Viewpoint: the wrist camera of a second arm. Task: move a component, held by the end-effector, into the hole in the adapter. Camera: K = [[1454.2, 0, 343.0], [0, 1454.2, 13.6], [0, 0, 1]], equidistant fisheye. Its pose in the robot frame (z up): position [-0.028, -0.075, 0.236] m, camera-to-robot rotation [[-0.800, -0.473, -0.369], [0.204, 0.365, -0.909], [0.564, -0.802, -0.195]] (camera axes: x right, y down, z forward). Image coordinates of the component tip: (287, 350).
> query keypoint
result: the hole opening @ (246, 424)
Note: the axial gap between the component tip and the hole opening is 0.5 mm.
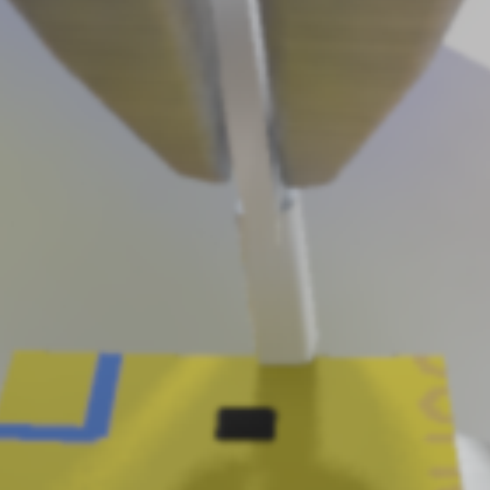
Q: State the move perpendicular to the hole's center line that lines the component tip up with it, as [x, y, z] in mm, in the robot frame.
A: [3.7, 8.1, -2.4]
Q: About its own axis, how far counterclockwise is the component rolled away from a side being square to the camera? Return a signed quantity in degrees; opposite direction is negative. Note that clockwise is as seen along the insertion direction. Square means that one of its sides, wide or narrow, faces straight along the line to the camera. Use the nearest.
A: -12
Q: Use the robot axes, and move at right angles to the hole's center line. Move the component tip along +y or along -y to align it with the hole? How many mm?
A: 8.1 mm +y
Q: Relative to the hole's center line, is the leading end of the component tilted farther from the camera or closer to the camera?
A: Closer
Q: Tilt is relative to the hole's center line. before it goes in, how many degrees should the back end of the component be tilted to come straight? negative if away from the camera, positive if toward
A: +4°
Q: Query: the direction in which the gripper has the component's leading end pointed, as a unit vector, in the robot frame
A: [-0.64, 0.10, -0.76]
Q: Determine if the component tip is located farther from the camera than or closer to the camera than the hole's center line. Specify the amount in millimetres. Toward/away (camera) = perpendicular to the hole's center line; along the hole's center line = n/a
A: 8.6 mm farther
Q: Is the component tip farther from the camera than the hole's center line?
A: Yes
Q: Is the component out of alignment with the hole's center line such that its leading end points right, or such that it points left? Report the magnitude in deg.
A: 7 degrees right
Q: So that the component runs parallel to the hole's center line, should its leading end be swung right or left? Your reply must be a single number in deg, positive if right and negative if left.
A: -7
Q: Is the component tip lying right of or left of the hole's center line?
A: Right
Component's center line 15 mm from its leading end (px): (262, 168)
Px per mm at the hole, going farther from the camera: 8.5
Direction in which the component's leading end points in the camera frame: [0.10, 0.95, 0.29]
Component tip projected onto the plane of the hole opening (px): (287, 355)
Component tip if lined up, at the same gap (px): (245, 418)
